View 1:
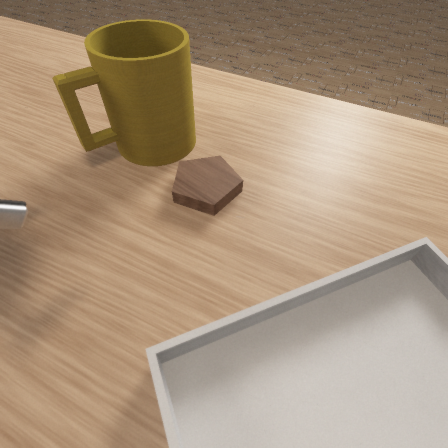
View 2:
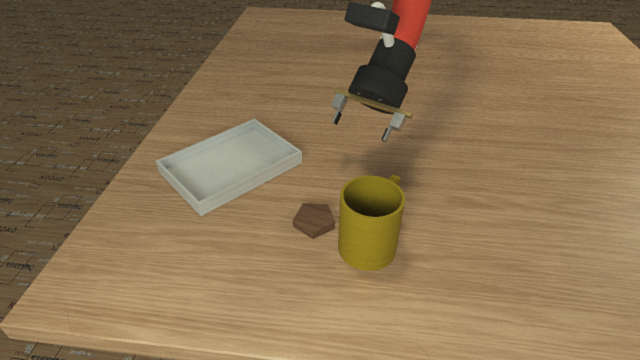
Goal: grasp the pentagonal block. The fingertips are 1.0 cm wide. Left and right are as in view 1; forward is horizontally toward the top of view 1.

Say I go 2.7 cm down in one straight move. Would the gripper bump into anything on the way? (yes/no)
no
